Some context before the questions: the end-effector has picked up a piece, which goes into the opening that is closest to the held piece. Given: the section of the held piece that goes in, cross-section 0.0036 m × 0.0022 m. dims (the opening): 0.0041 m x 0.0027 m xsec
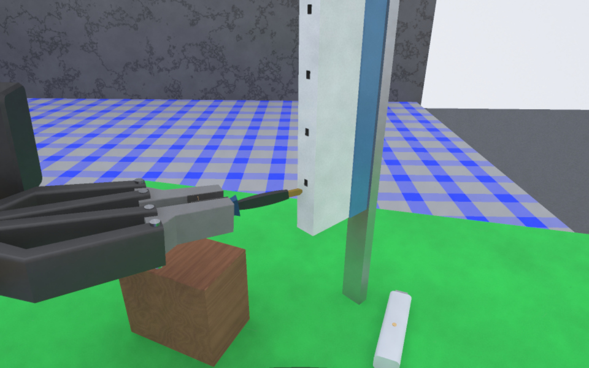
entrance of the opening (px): (305, 182)
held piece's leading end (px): (302, 190)
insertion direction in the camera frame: [0.74, -0.28, 0.62]
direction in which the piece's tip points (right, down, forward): [0.95, -0.21, 0.22]
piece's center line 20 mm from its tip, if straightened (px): (276, 201)
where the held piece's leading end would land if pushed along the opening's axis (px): (305, 189)
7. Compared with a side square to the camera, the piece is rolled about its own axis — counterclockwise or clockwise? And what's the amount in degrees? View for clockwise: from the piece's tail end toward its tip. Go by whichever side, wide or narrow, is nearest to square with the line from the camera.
Hard to tell from this view: probably between 81° clockwise and 21° clockwise. I'd look again from closer, or from another side.
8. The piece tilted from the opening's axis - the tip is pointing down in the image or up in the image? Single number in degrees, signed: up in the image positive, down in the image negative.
-9
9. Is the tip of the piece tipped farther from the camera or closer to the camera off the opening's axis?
closer
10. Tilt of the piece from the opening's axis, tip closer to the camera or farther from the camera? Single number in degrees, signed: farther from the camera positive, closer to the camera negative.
-25
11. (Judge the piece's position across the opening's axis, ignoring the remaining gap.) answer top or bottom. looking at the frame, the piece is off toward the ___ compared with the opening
bottom
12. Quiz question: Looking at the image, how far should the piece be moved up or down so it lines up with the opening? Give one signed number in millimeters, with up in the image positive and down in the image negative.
+3.6 mm
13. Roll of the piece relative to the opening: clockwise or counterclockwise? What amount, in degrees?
Hard to tell from this view: probably between 18° clockwise and 41° counterclockwise. I'd look again from closer, or from another side.
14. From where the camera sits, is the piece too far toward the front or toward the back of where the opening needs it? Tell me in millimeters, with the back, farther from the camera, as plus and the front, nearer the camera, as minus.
+2.5 mm
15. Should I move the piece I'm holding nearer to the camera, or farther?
I should move it nearer.
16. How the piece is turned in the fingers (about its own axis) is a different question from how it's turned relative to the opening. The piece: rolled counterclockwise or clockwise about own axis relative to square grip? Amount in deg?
Hard to tell from this view: somewhere between 43° clockwise and 17° counterclockwise. A closer look or another angle would help.
